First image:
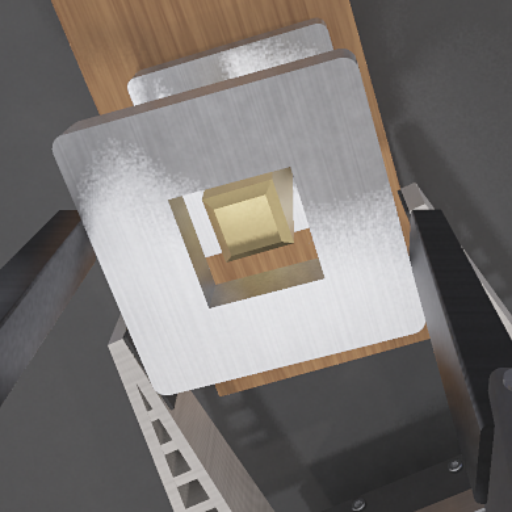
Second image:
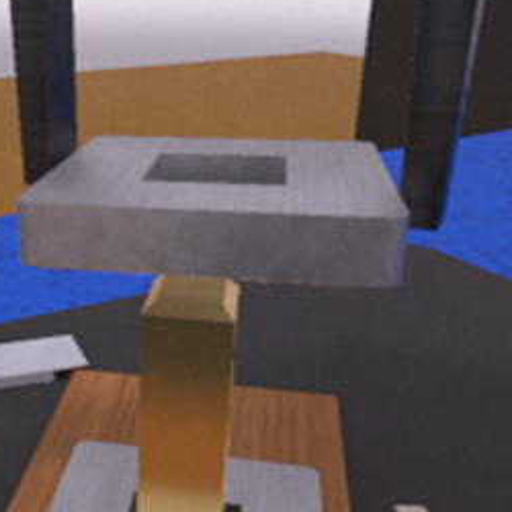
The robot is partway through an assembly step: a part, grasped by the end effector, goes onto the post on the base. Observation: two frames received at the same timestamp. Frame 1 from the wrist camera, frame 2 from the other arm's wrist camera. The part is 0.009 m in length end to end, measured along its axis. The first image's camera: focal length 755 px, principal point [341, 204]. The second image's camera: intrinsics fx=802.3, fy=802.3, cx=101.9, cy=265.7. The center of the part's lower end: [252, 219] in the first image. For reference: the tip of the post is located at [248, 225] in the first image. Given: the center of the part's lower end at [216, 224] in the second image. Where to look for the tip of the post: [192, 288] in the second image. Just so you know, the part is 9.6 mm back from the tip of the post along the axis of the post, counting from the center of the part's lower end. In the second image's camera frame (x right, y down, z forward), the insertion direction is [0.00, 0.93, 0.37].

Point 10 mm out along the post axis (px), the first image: [245, 247]
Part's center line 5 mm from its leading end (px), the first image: [250, 230]
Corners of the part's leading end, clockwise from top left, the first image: [65, 124], [352, 44], [421, 305], [167, 369]
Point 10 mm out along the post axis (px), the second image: [195, 230]
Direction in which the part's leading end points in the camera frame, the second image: [0.02, 0.94, 0.33]
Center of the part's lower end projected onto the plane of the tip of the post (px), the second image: [213, 278]
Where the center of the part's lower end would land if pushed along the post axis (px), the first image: [254, 200]
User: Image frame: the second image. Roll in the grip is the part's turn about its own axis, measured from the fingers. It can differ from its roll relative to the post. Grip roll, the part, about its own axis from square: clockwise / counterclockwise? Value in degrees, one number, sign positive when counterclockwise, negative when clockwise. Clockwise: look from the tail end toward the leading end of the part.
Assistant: 15.8
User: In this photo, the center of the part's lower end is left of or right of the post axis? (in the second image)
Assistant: Right
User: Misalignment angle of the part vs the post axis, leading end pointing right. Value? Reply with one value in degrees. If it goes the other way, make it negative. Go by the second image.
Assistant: 1.3
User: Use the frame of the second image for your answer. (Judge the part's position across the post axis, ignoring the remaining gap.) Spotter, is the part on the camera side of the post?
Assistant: No
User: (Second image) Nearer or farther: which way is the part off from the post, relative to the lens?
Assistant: Farther
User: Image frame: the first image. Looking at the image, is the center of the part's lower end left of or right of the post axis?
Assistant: Right
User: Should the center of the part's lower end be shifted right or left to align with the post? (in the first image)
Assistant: Left
